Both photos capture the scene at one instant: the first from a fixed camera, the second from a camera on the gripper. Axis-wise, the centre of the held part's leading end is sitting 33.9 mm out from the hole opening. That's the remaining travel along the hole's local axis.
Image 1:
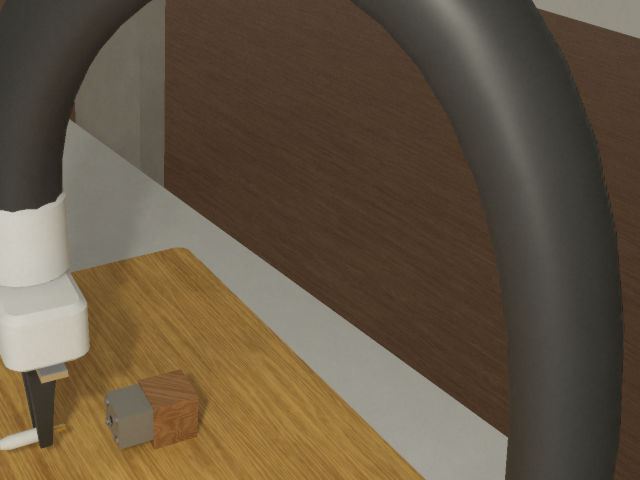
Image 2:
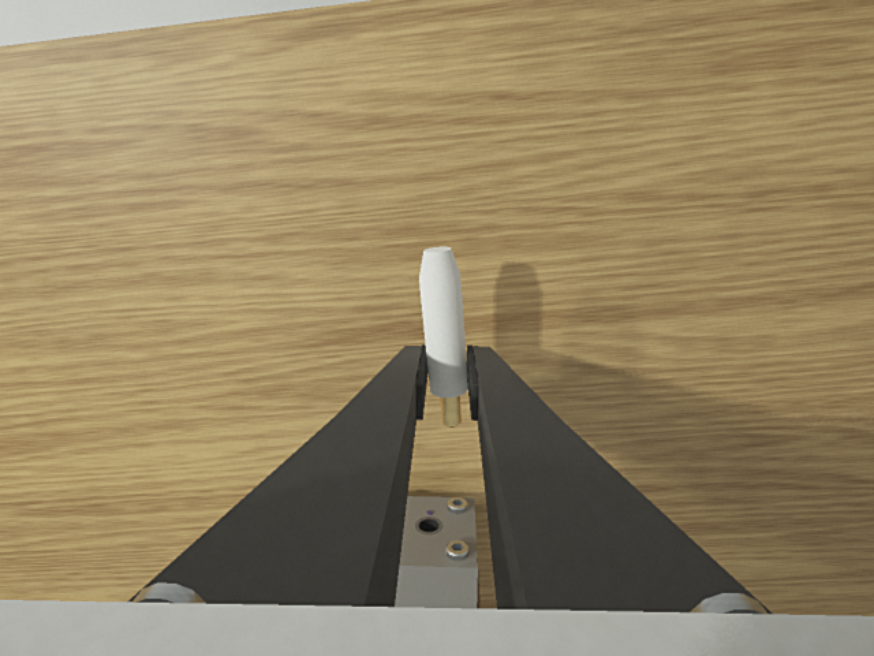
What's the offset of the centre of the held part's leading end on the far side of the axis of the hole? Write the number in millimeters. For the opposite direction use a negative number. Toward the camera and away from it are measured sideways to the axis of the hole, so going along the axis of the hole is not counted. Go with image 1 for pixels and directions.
4.9

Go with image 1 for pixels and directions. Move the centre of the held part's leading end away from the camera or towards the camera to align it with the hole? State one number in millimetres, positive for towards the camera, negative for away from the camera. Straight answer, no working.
4.9

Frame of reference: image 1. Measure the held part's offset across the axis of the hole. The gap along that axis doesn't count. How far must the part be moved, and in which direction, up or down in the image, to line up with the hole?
4.6 mm down

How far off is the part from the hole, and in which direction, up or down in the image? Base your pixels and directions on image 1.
4.6 mm up

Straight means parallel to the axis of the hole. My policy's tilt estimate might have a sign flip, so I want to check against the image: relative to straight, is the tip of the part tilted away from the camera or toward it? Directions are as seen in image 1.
The tip is tilted away from the camera.

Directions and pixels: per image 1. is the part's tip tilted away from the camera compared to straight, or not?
yes
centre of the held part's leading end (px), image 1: (65, 426)
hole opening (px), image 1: (111, 419)
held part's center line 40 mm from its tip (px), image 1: (12, 441)
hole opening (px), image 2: (428, 525)
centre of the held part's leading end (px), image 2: (452, 424)
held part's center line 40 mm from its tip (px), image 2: (440, 286)
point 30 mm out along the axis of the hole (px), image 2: (428, 435)
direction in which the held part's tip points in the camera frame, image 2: [0.08, 0.94, 0.33]
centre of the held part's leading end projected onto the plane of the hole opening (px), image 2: (451, 526)
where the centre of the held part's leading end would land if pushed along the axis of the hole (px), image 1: (108, 414)
